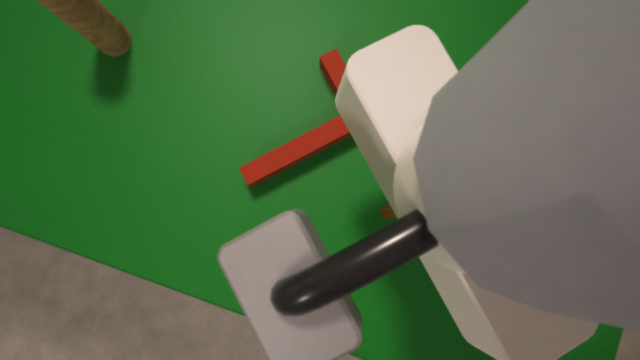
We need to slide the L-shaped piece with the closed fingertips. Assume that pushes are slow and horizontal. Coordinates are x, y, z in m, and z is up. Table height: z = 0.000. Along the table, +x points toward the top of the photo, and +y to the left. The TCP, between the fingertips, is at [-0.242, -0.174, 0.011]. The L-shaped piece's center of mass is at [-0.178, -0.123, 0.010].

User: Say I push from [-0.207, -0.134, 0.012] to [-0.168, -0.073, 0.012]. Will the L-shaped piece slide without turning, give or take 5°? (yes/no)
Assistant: no
